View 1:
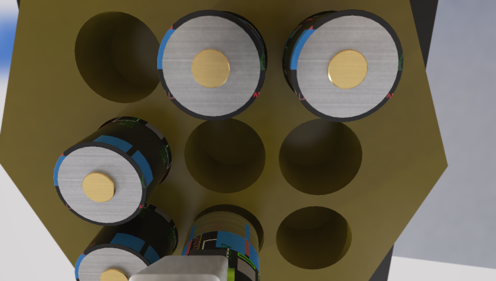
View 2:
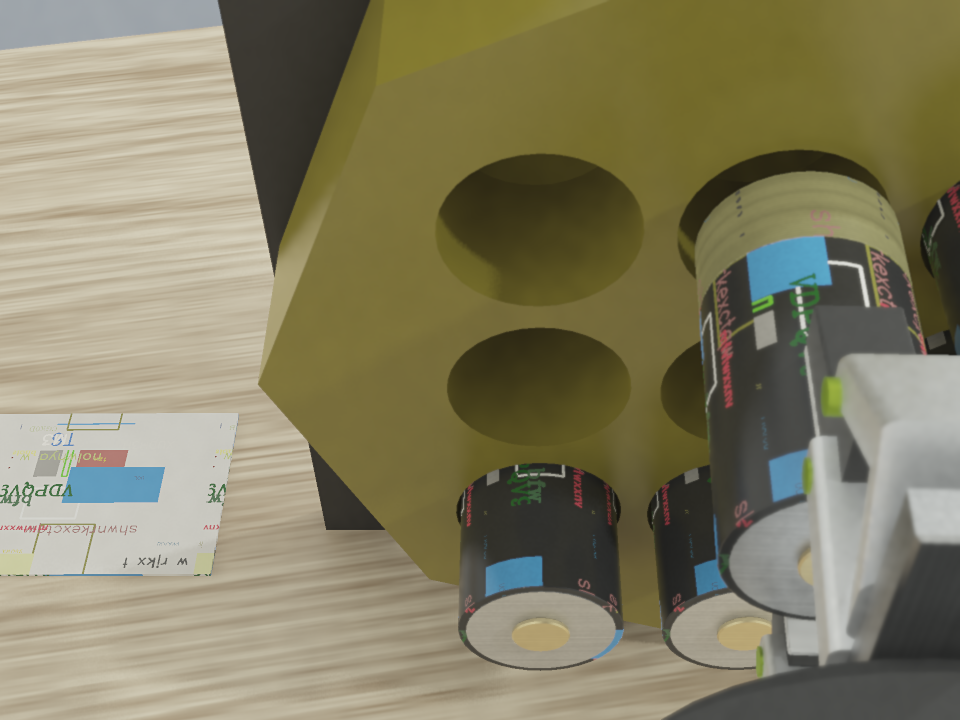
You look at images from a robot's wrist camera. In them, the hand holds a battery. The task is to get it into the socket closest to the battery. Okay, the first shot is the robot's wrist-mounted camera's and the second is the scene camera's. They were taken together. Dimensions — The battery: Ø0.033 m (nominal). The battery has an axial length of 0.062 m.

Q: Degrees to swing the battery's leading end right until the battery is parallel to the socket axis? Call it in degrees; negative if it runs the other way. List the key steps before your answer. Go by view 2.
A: Leading end at (795,246)
10 mm back along its center line: (802,289)
If it were straight, that would be at (804,289)
The difference has a component of 2.6 px left
At about 6.44 px/mm, that's 2.6 / 6.44 = 0.4 mm
Its back end leans asin(0.4 / 10) = 2° that way, so its leading end points right
So: -2
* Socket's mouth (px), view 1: (226,236)
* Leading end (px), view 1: (222,241)
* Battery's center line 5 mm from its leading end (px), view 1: (221,248)
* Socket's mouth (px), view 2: (782,231)
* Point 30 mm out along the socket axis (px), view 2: (809,366)
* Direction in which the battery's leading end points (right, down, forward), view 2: [0.05, -0.75, 0.66]
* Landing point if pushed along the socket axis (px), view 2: (792,230)
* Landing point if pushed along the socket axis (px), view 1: (223,236)
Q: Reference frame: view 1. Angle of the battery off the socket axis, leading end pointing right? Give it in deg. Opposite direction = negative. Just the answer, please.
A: -2
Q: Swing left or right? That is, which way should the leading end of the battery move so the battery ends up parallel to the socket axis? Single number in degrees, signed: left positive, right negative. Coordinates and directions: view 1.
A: -2
